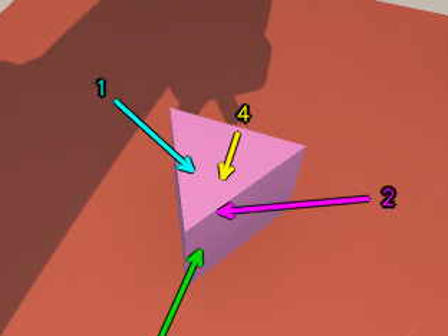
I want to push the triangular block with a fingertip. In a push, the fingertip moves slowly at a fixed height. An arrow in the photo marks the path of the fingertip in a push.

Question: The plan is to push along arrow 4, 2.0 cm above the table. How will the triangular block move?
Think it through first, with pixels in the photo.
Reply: The push goes from (237, 133) to (223, 177).
In the photo, it goes mostly down.
The center of mass is at (218, 191).
The push's line passes through the center of mass.
Pushing down, through the center of mass, slides it with almost no turn.
Answer: It slides along with almost no turn.
